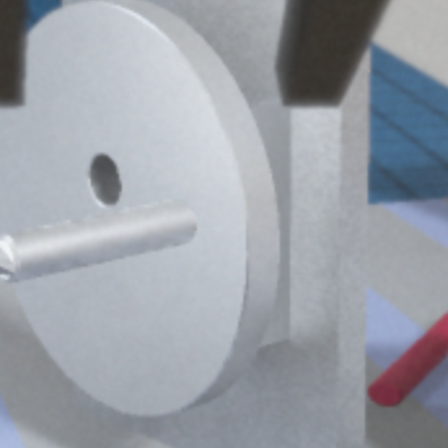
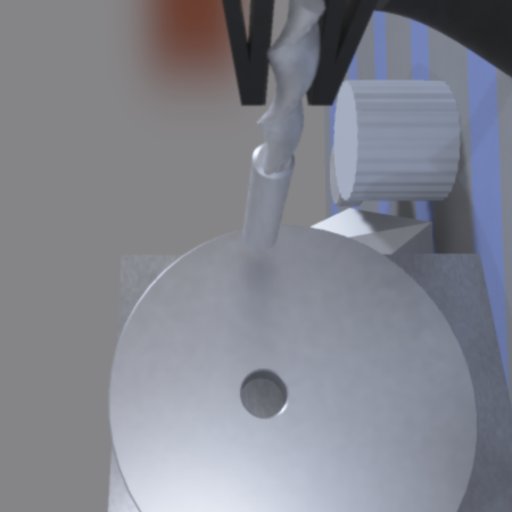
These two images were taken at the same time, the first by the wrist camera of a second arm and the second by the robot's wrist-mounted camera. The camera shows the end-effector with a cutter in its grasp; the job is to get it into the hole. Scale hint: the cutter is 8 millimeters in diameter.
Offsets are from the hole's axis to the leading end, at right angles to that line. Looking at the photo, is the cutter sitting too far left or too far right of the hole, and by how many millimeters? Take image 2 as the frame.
Too far left, 9 mm
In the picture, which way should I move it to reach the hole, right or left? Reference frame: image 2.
right
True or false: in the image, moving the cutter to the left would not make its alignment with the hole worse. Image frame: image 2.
False
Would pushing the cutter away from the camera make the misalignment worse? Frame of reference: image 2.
Yes
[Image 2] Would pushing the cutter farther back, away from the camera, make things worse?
Yes
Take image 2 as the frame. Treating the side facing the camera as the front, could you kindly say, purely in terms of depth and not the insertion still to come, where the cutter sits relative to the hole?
Behind it
